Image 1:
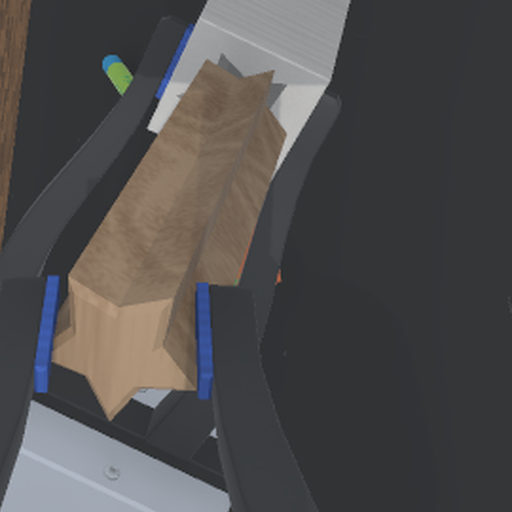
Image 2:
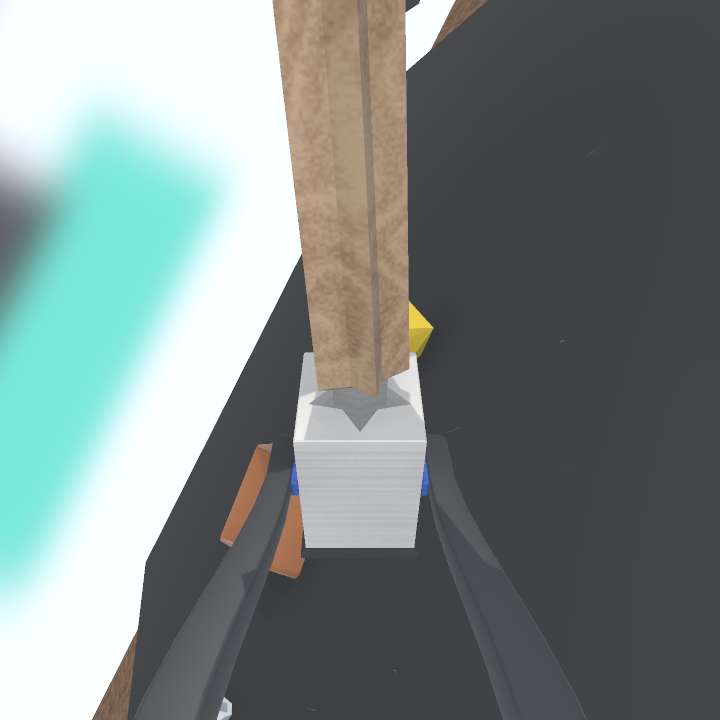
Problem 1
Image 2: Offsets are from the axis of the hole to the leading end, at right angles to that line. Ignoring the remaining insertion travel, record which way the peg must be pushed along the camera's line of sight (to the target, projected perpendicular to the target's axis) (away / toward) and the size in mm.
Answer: Toward, 2.6 mm

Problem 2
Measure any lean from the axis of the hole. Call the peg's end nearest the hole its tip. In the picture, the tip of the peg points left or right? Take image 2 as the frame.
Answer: right

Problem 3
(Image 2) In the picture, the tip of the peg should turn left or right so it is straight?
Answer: left

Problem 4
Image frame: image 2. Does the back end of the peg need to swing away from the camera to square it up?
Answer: No

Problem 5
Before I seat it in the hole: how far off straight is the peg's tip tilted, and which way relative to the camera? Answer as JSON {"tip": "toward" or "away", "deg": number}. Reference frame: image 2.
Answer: {"tip": "toward", "deg": 9}

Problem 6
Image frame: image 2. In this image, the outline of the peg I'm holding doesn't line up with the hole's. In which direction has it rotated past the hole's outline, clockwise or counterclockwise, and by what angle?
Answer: Counterclockwise, 19°.

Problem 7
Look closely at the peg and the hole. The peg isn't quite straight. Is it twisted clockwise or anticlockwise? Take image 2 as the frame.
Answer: anticlockwise

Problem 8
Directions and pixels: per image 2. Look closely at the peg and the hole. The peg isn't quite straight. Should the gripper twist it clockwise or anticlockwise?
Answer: clockwise
